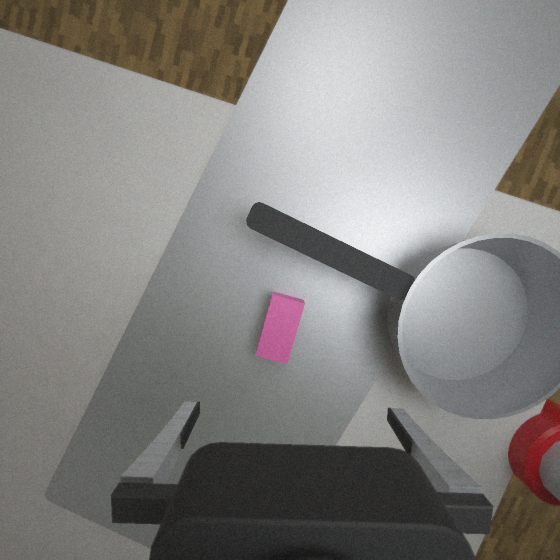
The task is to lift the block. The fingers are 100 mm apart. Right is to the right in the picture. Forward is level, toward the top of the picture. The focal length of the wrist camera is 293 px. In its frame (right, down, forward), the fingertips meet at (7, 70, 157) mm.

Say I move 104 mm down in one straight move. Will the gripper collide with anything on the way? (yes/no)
no
